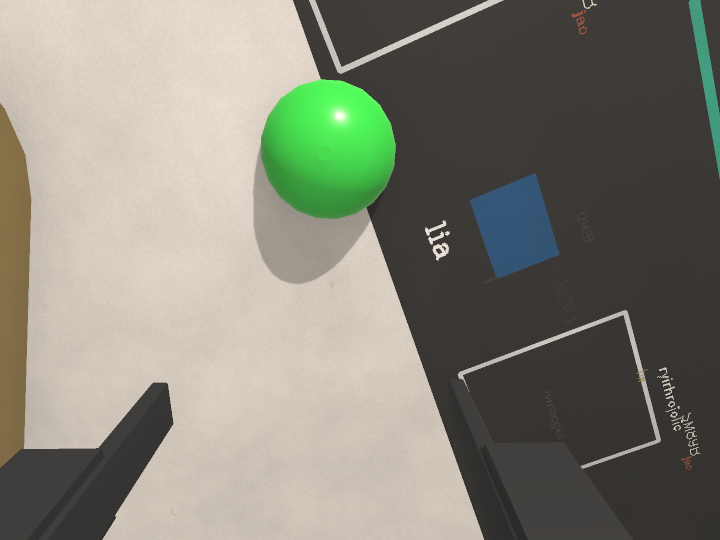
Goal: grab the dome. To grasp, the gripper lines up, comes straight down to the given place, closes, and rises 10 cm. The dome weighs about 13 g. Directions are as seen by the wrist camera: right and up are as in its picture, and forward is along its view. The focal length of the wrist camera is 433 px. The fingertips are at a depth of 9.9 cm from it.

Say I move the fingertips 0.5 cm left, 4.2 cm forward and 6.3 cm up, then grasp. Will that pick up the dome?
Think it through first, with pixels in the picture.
Open fingertips: [213, 168] and [407, 168]
Their height above the table: 0.4 cm
Way in: clear.
The fingers overlap it by 1.8 cm from their tips.
Width at the pads: 4.3 cm
Once gripped, the pads press on it about 15° from head-on.
Weight: about 13 g
Center of mass: [327, 152], 0.5 cm horizontally from the middle of where it's gripped
The pads can hold that.
Answer: Yes.

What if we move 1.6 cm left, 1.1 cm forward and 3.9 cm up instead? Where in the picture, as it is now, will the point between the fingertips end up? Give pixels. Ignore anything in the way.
[250, 236]

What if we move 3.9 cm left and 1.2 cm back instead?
[112, 418]
